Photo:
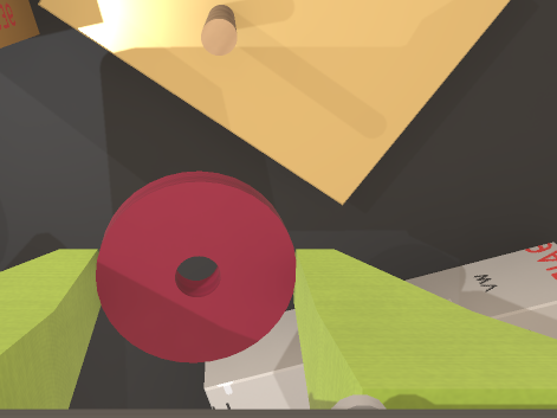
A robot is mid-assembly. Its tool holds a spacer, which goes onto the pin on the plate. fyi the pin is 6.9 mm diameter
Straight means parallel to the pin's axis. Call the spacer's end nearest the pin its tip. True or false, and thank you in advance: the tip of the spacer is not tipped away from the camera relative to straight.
False
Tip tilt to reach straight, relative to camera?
4° toward the camera.
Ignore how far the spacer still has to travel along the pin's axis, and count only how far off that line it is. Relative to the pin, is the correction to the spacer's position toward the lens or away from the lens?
Toward the lens
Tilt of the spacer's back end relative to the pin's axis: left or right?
Right
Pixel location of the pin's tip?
(219, 37)
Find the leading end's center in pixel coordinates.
(196, 261)
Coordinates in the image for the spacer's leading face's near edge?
(205, 171)
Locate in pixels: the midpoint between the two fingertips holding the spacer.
(197, 273)
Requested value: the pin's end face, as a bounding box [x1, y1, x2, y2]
[201, 18, 237, 55]
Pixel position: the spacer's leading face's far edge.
(188, 342)
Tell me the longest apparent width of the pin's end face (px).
37 px
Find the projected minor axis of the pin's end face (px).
36 px
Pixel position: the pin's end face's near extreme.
(221, 18)
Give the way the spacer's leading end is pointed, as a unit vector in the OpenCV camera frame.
[-0.10, -0.29, 0.95]
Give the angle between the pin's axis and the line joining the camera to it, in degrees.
7 degrees
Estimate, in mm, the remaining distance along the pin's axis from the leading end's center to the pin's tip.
Unclear when looking along the axis: about 5 to 17 mm. A look from the side would settle it.
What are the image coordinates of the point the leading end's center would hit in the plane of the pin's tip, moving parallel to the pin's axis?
(199, 234)
